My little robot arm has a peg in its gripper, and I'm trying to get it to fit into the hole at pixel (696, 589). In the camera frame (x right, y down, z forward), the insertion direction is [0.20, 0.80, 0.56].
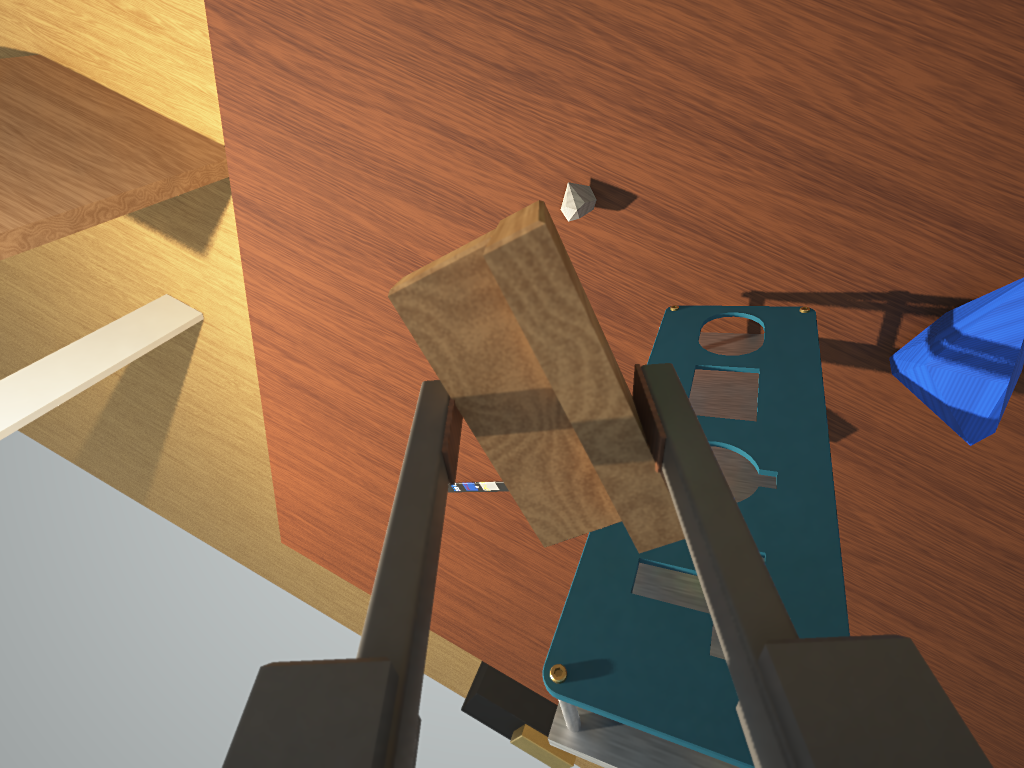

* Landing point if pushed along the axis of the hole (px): x=617, y=594
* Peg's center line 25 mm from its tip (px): x=570, y=445
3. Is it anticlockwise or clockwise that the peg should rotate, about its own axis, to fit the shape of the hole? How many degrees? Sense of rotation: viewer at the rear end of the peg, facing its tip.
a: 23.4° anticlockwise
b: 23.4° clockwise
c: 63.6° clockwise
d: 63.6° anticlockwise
b
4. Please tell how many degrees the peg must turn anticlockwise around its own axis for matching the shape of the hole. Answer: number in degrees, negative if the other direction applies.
-23.4
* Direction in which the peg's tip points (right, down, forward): [0.45, 0.81, 0.37]
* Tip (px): x=606, y=512
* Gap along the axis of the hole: 4.21 cm
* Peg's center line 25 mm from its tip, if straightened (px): x=598, y=449
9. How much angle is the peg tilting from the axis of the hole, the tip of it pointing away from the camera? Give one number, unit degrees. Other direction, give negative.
-6.6
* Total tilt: 18.6°
